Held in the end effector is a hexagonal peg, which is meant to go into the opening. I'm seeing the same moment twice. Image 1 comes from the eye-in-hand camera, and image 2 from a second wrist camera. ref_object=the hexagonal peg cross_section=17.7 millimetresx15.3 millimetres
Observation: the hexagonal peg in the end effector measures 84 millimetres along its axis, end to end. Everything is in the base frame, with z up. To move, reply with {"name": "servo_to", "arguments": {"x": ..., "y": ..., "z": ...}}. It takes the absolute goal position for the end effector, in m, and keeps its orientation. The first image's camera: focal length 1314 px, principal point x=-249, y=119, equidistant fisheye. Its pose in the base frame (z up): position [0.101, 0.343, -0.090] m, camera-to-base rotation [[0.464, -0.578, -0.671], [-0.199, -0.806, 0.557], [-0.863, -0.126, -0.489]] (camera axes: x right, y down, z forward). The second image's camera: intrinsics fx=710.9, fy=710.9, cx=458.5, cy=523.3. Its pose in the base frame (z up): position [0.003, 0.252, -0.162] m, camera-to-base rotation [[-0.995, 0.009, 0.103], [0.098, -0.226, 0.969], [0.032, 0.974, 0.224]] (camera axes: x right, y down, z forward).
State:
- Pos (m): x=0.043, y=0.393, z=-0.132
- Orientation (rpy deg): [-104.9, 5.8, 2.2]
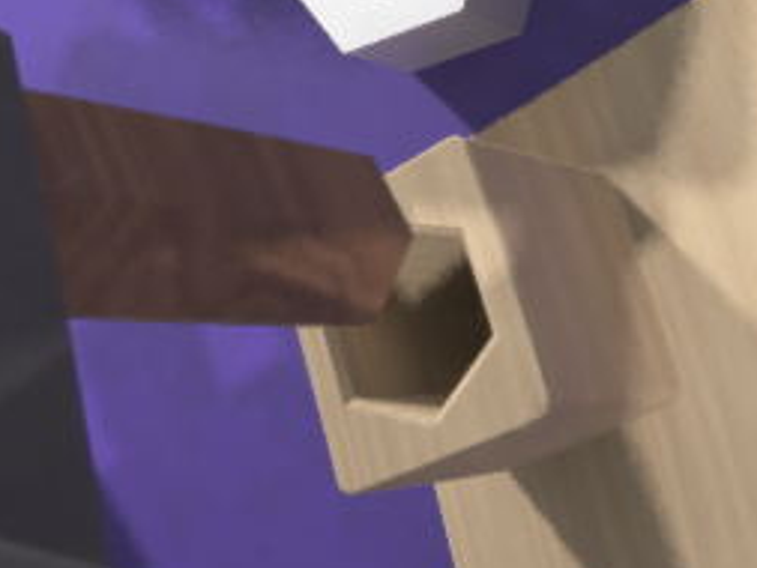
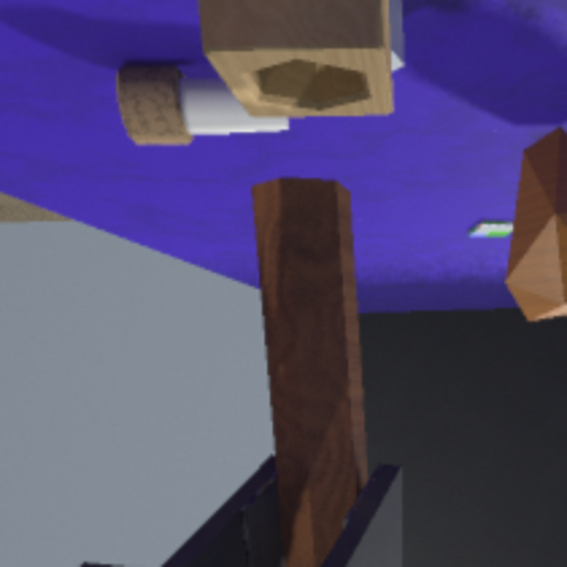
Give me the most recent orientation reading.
[-104.9, 5.8, 2.2]
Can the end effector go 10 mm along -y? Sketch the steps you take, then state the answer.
Now at x=0.043, y=0.393, z=-0.132
Move by x=0.000, y=-0.010, z=0.000
x: 0.043 + 0.000 = 0.043
y: 0.393 - 0.010 = 0.383
z: -0.132 + 0.000 = -0.132
Answer: {"name": "servo_to", "arguments": {"x": 0.043, "y": 0.383, "z": -0.132}}
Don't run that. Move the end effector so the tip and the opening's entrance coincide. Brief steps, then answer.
Now at x=0.043, y=0.393, z=-0.132
Move by x=-0.004, y=-0.006, z=-0.014
x: 0.043 - 0.004 = 0.039
y: 0.393 - 0.006 = 0.387
z: -0.132 - 0.014 = -0.146
Answer: {"name": "servo_to", "arguments": {"x": 0.039, "y": 0.387, "z": -0.146}}
